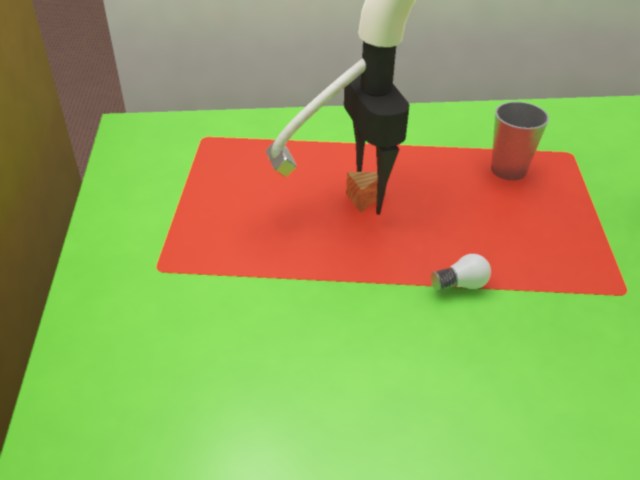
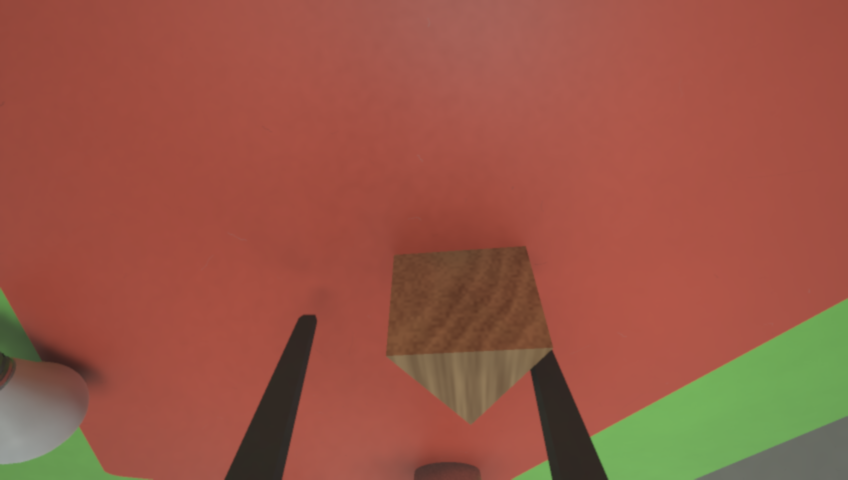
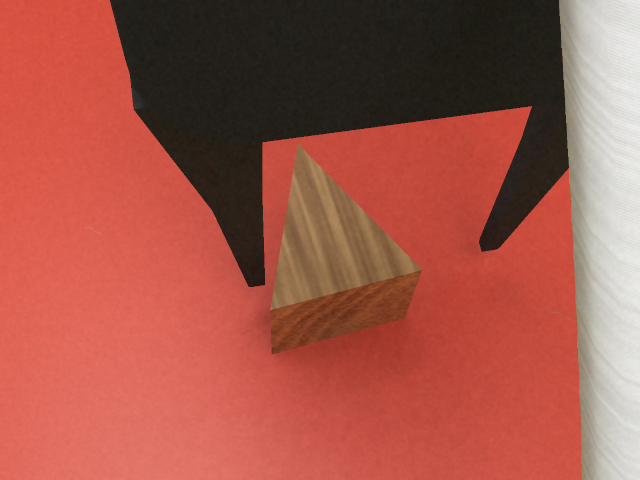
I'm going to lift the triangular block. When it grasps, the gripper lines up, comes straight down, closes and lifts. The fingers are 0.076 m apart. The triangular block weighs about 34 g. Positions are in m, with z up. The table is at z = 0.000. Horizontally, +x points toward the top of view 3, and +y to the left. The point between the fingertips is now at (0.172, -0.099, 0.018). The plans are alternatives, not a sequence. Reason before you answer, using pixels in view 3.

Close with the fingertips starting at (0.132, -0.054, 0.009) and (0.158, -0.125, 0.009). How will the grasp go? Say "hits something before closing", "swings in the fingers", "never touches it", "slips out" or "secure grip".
Open fingertips: (240, 382) and (449, 311)
Their height above the table: 0.009 m
Way in: clear.
Between the pads: nothing. They close 0.003 m to the side of it.
Answer: never touches it

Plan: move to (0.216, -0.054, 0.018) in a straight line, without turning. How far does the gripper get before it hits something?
Path of the gripper's tip: (373, 263) to (248, 151)
Height above the table: 0.018 m to 0.018 m
Nothing is in the way.
Answer: All the way

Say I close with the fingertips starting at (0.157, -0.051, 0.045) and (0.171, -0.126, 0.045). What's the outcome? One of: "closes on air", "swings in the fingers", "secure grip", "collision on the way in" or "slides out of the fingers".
Open fingertips: (228, 268) and (467, 232)
Their height above the table: 0.045 m
Way in: clear.
Between the pads: nothing. They close 0.003 m short of it.
Answer: closes on air

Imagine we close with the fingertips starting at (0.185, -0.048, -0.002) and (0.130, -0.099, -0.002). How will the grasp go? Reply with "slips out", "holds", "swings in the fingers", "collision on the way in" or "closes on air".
Open fingertips: (229, 250) and (372, 400)
Their height above the table: -0.002 m
Way in: a finger hits the table at (377, 395).
Answer: collision on the way in
